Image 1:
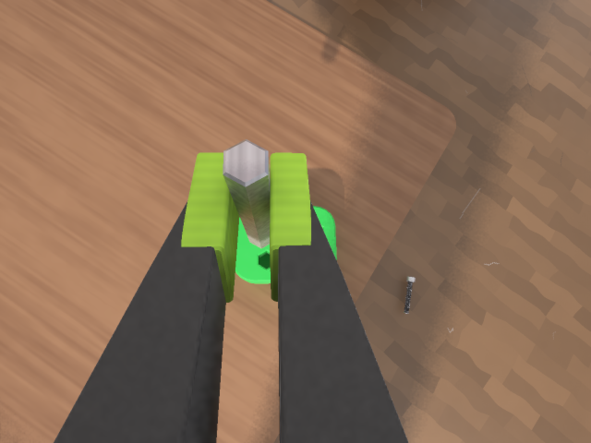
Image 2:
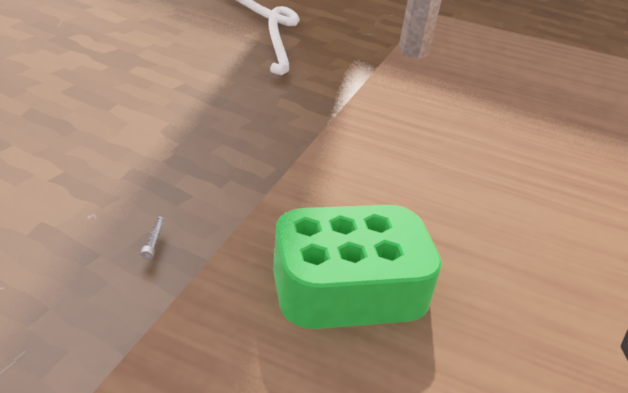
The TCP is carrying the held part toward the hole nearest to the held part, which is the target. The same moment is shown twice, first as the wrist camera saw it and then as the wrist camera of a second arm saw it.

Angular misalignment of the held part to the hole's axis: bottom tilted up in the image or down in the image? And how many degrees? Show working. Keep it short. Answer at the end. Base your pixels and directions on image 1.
Bottom at [261, 235]
50 mm back along its center line: [250, 185]
If it were straight, that would be at [251, 191]
The difference has a component of 6.3 px up in the image
At about 4.8 px/mm, that's 6.3 / 4.8 = 1.3 mm
Its top leans asin(1.3 / 50) = 1° that way, so its bottom points down in the image
So: Down, 1 deg

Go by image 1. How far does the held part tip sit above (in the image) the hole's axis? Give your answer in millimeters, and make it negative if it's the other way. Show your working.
Bottom at [261, 235], hole at [266, 259]
Gap along the axis ≈ 62.4 mm
Pushed straight in, it lands at [266, 258]
Its miss has a component of 1.4 px up in the image
Scale that way ≈ 2.03 px/mm
Offset = 1.4 / 2.03 = 0.7 mm
So: 0.7
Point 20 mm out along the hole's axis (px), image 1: [265, 254]
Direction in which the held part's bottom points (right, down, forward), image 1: [-0.06, 0.25, 0.97]
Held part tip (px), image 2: [412, 53]
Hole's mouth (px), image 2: [377, 223]
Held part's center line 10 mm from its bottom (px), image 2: [420, 19]
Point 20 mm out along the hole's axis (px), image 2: [387, 175]
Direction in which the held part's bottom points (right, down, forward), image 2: [-0.10, 0.78, 0.61]
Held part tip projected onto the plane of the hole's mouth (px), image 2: [378, 224]
